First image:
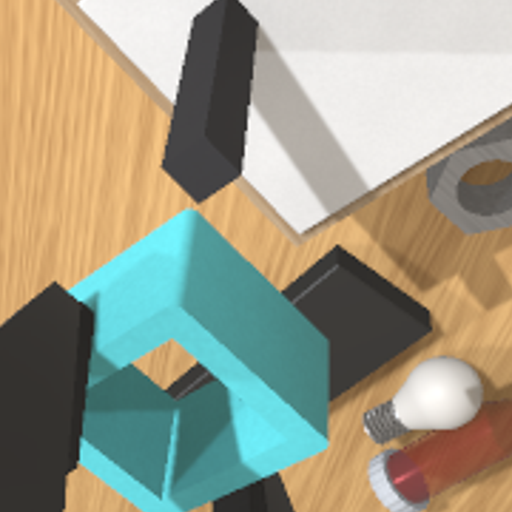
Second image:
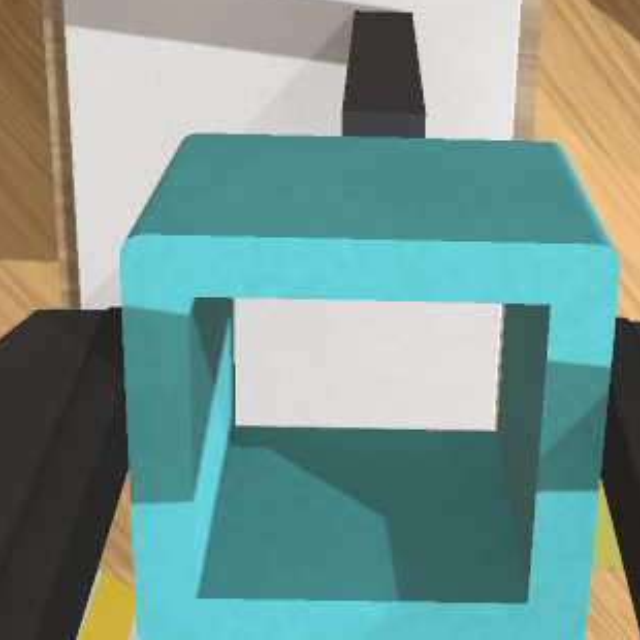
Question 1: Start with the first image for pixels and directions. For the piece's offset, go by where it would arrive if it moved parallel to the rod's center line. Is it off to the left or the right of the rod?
right
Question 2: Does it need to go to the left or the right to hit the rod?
left
